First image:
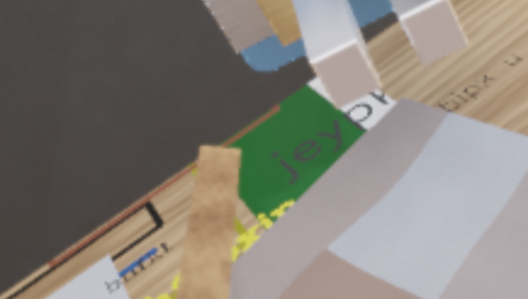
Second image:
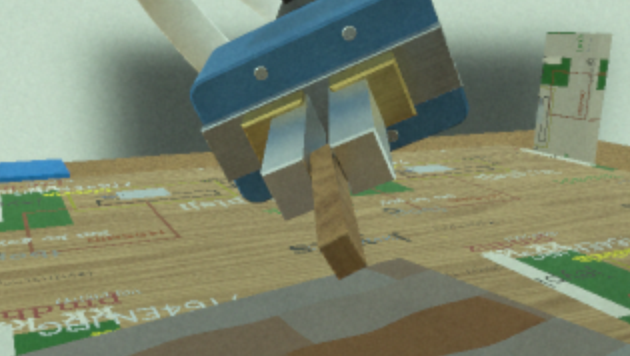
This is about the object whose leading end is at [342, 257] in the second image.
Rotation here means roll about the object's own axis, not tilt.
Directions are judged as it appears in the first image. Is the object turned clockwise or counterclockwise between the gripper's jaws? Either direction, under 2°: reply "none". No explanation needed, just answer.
Clockwise
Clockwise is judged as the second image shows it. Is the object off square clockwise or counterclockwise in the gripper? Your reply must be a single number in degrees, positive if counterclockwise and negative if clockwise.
6.1
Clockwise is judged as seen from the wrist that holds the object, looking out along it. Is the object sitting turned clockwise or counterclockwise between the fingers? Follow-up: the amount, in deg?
Clockwise, 6.1°
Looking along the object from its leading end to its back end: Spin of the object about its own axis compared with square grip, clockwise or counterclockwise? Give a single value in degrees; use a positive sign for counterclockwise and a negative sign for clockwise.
6.1
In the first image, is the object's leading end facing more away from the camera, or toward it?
Away
